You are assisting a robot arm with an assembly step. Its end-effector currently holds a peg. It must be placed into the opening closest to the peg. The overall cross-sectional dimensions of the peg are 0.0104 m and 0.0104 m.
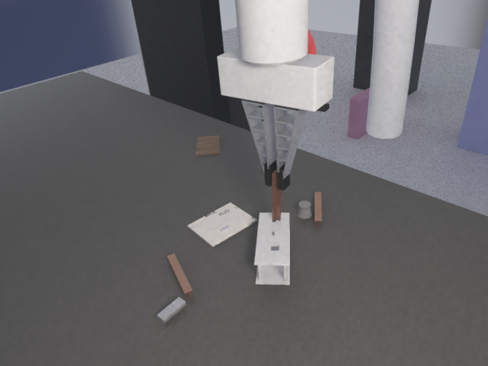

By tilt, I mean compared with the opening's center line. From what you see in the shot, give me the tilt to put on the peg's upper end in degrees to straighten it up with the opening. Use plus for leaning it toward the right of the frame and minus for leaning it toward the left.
-2°
